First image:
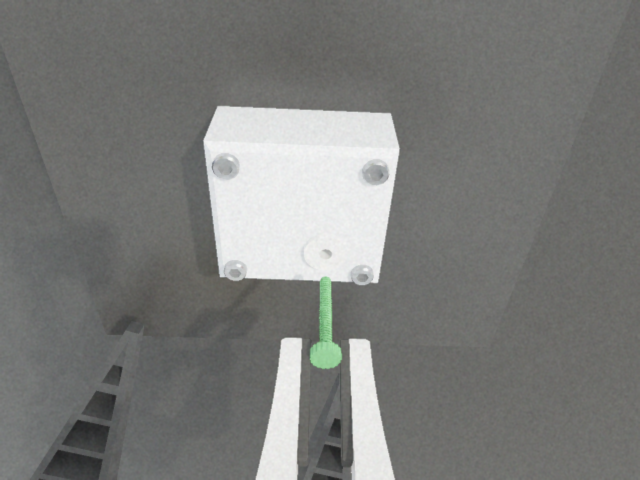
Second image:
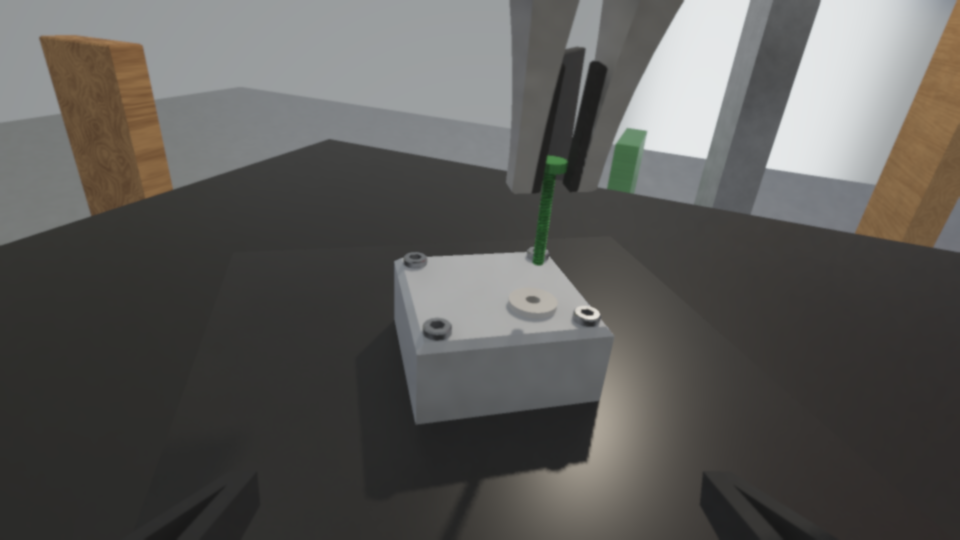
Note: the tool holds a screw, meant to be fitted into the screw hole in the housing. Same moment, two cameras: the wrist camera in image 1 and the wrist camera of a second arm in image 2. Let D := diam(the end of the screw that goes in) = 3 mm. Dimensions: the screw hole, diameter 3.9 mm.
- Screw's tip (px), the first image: (325, 279)
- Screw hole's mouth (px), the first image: (325, 254)
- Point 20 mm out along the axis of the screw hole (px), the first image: (325, 305)
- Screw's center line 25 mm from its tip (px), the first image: (325, 355)
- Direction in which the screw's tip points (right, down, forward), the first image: [0.01, -0.63, 0.78]
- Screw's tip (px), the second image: (537, 263)
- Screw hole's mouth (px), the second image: (533, 299)
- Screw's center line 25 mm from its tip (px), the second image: (551, 165)
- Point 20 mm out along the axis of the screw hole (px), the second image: (542, 228)
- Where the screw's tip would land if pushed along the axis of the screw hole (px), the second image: (532, 299)
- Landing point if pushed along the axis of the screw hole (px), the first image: (325, 254)
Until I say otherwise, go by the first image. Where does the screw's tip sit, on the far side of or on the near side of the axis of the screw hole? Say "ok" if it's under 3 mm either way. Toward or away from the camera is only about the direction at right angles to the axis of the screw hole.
ok
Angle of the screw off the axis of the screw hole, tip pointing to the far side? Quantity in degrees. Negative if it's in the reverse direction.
0
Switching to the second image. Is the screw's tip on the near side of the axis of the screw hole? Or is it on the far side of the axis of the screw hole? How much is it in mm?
0.0 mm
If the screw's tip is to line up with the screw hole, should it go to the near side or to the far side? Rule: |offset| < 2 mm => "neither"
neither
